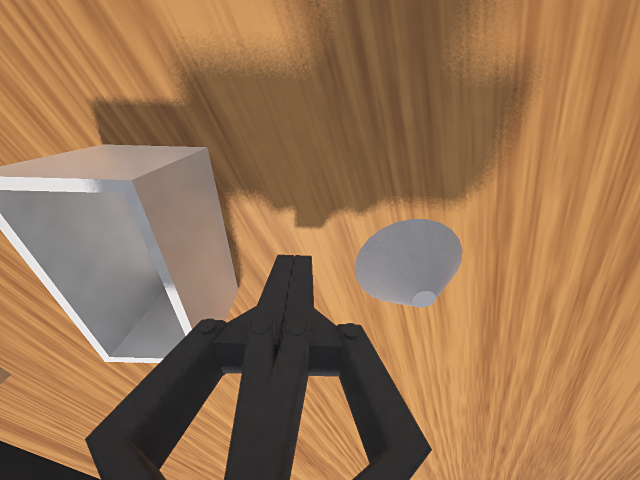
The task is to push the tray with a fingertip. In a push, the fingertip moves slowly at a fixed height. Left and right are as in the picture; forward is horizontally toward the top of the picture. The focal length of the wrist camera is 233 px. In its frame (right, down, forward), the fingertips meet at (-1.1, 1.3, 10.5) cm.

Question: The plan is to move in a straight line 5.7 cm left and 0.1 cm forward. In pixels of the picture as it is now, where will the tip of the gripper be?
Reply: (169, 266)

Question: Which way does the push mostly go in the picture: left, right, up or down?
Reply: left

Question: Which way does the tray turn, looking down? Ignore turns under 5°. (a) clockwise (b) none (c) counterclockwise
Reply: b
